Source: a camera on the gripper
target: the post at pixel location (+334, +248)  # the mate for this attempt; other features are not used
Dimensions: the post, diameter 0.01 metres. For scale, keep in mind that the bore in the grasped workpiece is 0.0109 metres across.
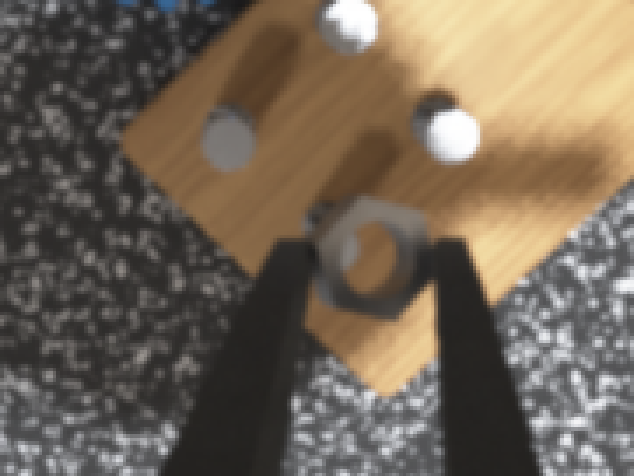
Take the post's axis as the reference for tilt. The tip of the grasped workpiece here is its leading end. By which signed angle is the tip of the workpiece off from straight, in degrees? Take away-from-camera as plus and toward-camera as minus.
+7°

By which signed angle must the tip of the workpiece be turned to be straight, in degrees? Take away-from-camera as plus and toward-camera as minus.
-7°

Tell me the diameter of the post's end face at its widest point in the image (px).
51 px

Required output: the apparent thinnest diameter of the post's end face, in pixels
49 px

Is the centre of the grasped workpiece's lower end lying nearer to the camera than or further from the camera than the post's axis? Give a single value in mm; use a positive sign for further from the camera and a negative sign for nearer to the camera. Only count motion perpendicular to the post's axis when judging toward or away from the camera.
-10.5

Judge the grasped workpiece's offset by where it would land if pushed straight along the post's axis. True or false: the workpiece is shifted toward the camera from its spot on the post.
True

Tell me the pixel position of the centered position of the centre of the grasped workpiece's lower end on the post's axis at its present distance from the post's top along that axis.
x=360, y=326

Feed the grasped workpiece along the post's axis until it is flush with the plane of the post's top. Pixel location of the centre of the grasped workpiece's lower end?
x=334, y=190

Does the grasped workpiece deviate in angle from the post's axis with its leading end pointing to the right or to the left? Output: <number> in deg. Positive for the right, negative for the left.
-14

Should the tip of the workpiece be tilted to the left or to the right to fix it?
The tip should be tilted to the right.

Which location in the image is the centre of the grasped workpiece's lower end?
x=360, y=254

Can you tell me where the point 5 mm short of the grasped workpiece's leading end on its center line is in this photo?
x=371, y=257

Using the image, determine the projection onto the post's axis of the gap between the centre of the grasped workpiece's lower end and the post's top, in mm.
42.8 mm

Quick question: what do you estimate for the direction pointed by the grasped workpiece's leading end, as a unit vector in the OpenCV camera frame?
[-0.30, -0.09, 0.95]

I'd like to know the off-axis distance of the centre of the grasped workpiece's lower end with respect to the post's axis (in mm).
11.1 mm
